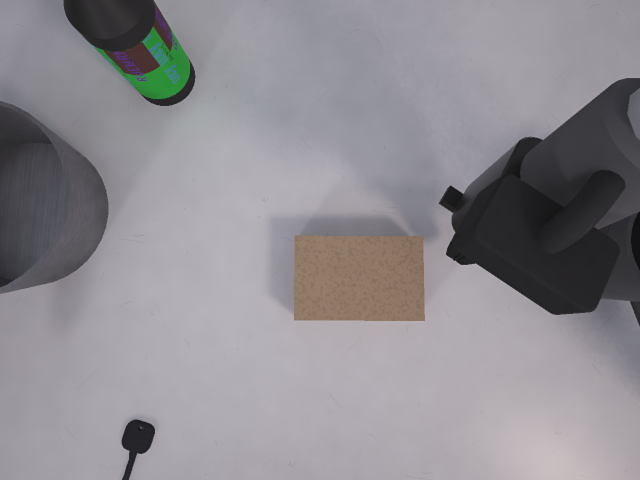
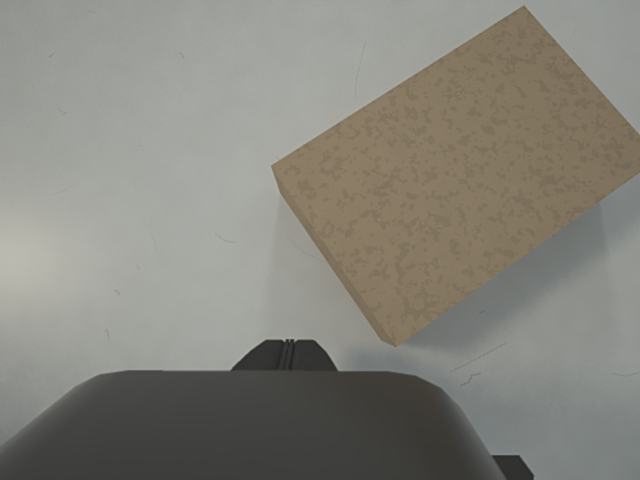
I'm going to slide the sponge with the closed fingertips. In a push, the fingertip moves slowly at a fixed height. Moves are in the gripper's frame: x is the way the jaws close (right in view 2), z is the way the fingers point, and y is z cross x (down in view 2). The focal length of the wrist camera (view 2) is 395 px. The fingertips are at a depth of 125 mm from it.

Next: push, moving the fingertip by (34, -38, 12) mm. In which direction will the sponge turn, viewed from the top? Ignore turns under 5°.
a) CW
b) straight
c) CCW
b
